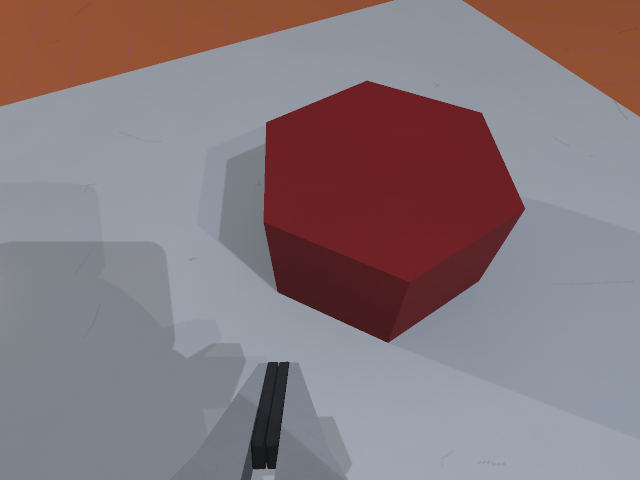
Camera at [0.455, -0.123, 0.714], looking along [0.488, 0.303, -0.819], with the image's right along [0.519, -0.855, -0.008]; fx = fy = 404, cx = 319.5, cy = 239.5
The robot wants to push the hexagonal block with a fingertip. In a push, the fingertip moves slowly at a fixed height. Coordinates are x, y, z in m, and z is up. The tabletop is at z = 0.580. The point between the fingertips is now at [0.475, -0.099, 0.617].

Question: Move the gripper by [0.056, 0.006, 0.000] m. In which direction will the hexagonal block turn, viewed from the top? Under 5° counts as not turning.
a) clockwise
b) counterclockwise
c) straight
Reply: c

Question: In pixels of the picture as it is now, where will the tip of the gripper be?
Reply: [364, 207]

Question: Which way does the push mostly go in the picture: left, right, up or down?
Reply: up

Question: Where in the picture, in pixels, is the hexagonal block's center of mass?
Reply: [376, 204]

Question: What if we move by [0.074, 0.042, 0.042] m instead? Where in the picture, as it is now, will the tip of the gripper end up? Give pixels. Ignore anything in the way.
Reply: [293, 15]

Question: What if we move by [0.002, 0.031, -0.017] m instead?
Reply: [202, 329]

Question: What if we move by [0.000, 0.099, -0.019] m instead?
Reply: [52, 241]

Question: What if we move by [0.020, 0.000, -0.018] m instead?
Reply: [322, 333]

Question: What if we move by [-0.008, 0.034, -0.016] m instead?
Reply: [172, 350]

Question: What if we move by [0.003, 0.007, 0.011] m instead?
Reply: [258, 329]
